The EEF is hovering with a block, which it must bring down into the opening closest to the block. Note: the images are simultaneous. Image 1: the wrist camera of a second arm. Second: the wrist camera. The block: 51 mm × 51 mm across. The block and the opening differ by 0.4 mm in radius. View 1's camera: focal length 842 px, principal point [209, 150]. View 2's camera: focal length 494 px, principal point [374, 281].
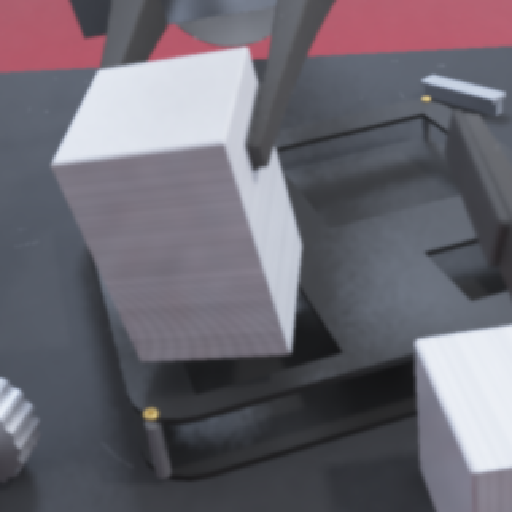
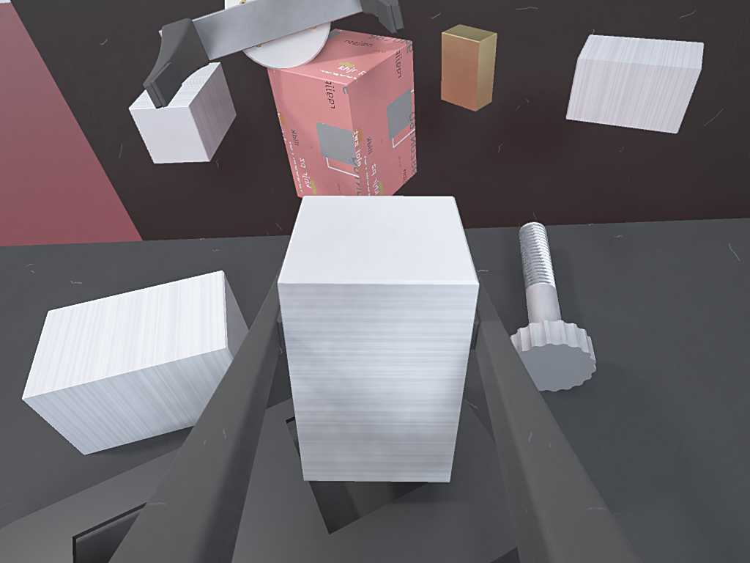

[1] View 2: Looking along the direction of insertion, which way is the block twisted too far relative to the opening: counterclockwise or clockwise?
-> clockwise
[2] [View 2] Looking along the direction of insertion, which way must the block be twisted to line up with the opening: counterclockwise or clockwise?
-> counterclockwise
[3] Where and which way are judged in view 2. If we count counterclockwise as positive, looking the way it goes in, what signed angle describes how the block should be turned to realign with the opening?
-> 25°
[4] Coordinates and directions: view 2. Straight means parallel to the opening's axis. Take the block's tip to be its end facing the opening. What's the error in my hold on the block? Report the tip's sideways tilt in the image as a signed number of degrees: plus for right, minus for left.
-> -7°
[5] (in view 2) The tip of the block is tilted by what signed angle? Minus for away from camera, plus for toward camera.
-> +9°
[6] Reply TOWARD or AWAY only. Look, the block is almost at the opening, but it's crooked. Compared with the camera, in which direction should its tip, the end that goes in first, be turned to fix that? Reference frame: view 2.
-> AWAY
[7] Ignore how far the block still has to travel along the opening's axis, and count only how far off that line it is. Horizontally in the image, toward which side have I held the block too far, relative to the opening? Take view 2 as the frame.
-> The right.
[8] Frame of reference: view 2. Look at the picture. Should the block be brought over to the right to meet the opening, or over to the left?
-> left
